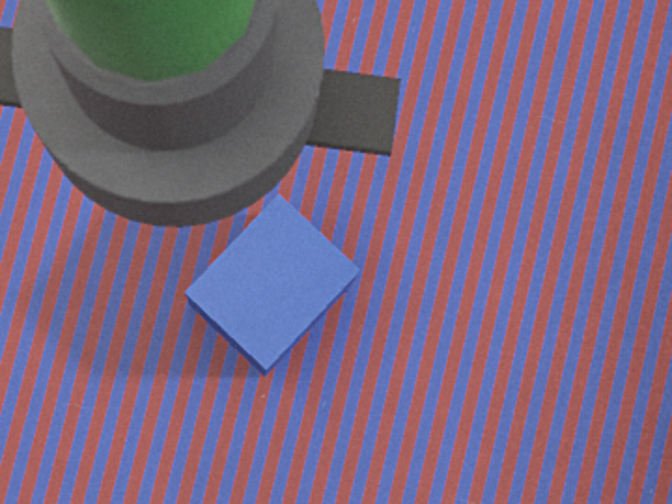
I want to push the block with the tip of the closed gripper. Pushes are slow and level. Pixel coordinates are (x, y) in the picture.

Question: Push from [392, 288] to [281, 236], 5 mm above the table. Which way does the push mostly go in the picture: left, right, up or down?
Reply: left

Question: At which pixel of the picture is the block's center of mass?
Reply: [271, 288]

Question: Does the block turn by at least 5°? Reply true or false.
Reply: true
